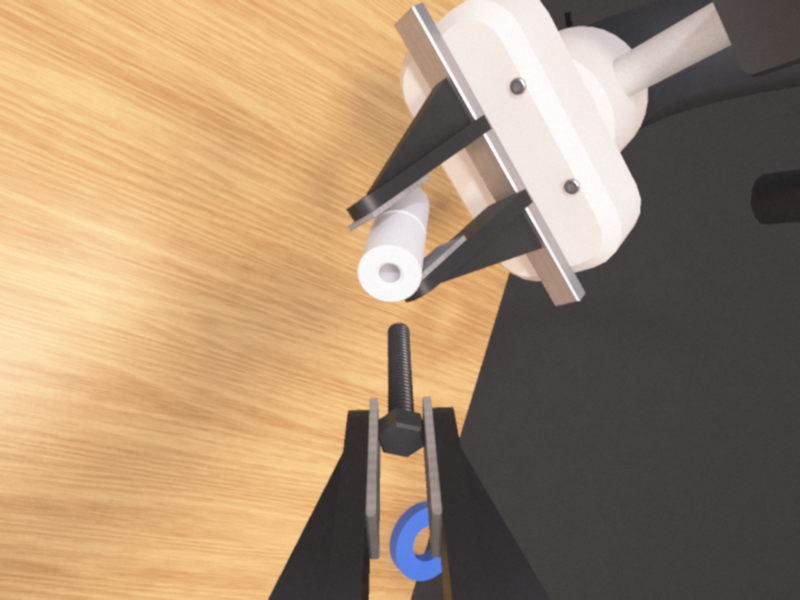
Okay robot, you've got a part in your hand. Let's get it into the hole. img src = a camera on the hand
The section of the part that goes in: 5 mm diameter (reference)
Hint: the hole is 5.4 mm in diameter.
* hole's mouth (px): (389, 275)
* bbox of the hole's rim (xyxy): [378, 265, 400, 285]
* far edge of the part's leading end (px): (396, 339)
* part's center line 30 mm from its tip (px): (401, 432)
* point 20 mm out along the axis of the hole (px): (378, 321)
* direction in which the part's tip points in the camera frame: [-0.02, -0.55, 0.84]

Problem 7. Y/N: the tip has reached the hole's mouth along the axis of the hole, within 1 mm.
no
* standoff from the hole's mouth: 14.4 mm
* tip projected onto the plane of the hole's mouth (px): (403, 297)

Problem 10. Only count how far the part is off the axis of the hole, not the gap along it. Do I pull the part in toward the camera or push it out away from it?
Pull it in toward the camera, 5.4 mm.

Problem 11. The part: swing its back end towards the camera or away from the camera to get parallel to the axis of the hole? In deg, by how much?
towards, 1 degree
